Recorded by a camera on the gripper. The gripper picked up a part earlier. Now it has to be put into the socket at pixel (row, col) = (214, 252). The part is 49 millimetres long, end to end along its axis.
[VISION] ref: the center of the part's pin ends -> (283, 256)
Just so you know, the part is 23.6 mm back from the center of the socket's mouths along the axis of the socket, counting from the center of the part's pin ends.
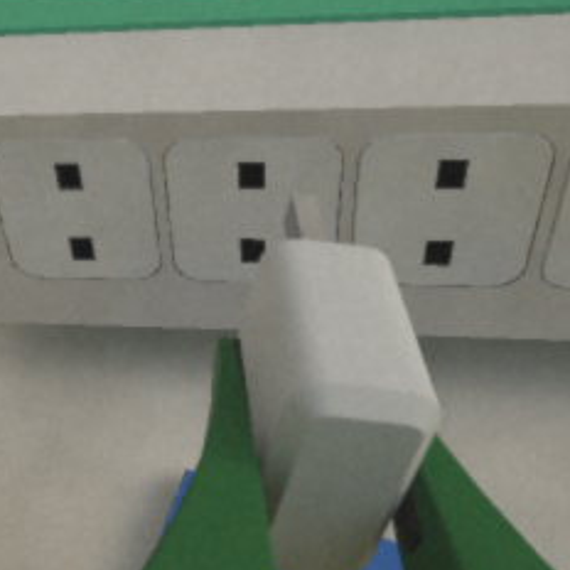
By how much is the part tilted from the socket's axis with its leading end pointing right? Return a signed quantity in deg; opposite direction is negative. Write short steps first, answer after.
Leading end at (283, 256)
30 mm back along its center line: (311, 391)
If it were straight, that would be at (291, 405)
The difference has a component of 20.2 px right
At about 6.93 px/mm, that's 20.2 / 6.93 = 2.9 mm
Its back end leans asin(2.9 / 30) = 6° that way, so its leading end points left
=> -6
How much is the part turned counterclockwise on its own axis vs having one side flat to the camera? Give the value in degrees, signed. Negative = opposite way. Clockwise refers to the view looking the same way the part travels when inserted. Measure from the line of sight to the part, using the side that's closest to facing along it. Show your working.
Across its leading end, its midline runs from (272, 254) to (295, 257)
Square to the camera, that would run from (272, 257) to (295, 254)
So it's rolled about 22° clockwise
=> -22
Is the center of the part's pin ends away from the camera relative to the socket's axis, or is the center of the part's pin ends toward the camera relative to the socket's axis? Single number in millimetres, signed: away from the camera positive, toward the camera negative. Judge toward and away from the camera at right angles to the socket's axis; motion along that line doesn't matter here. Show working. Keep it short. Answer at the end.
Leading end at (283, 256), socket at (252, 214)
Gap along the axis ≈ 23.6 mm
Pushed straight in, it lands at (278, 165)
Its miss has a component of 49.3 px toward the camera
Scale that way ≈ 3.59 px/mm
Offset = 49.3 / 3.59 = 13.7 mm
=> -13.7
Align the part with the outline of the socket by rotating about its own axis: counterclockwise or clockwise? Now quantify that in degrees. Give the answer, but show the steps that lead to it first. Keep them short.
Across its leading end, its midline runs from (272, 254) to (295, 257)
Matched to the socket, that would run from (272, 256) to (295, 255)
So it's rolled about 13° clockwise
=> 13° counterclockwise
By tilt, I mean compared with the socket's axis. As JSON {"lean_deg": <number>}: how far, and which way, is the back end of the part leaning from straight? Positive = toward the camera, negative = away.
{"lean_deg": 6}
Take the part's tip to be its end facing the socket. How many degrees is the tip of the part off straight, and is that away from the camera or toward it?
6°, away from the camera
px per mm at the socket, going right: 5.0
